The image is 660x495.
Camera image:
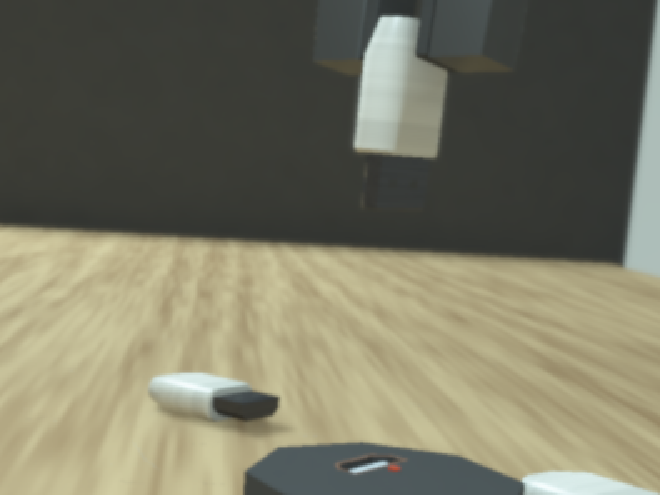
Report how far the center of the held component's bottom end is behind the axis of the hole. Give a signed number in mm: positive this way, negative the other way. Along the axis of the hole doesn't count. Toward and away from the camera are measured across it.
2.6

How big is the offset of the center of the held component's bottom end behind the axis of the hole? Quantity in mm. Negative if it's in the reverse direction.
2.6

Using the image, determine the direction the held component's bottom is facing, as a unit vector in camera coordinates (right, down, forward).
[-0.09, 0.97, 0.22]

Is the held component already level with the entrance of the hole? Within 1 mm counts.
no

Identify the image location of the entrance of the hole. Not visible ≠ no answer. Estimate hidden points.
(368, 462)

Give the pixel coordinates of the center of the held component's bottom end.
(389, 209)

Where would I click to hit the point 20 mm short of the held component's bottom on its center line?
(404, 86)

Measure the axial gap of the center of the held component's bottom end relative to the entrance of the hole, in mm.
43.3

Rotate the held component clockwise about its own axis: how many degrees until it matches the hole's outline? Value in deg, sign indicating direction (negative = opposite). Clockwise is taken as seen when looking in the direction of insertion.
0

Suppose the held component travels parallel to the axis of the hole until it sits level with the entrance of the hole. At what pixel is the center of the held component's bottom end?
(367, 459)
